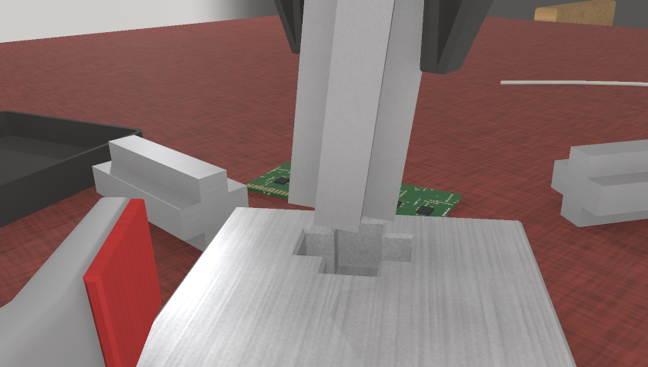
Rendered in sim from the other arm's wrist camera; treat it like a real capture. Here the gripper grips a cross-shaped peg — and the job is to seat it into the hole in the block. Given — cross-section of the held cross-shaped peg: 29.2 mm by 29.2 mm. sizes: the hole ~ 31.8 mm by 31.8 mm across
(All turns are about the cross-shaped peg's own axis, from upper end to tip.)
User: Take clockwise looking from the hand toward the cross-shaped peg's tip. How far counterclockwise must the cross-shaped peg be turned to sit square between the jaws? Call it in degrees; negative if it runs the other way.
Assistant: -28
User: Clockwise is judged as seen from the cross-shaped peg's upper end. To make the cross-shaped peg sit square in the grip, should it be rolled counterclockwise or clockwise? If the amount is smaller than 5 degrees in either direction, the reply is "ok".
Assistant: Clockwise
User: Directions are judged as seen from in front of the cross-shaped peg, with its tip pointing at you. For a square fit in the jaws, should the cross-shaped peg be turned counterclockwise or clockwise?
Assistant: Counterclockwise
